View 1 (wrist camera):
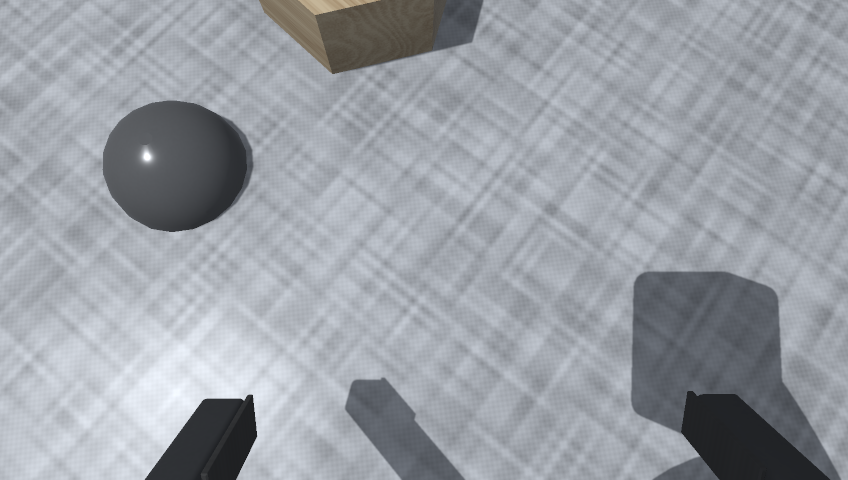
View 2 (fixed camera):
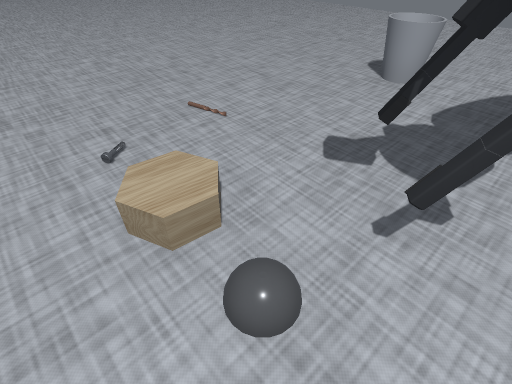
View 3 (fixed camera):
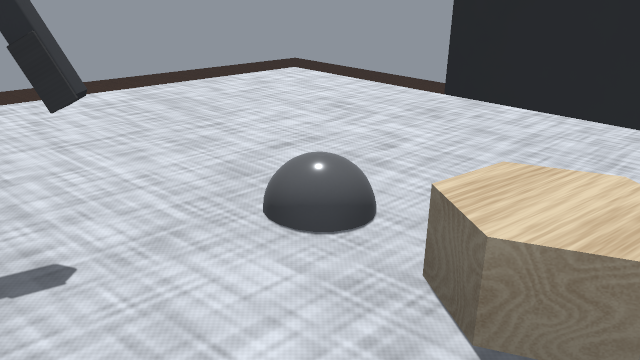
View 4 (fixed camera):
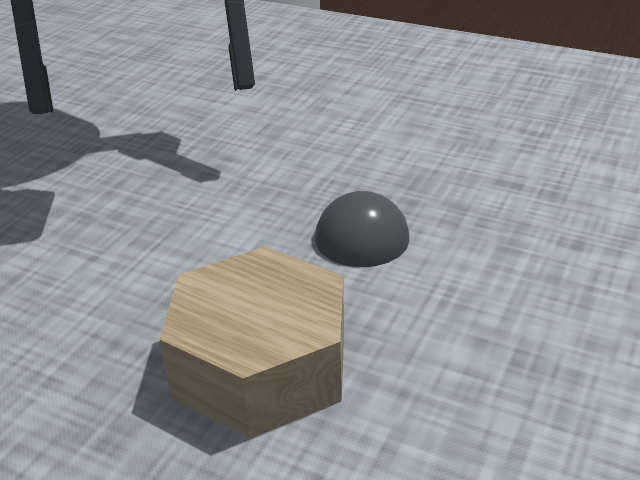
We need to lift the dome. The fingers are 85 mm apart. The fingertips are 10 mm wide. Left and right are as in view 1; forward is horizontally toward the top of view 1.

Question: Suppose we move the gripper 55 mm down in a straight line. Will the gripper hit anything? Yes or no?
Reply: Yes
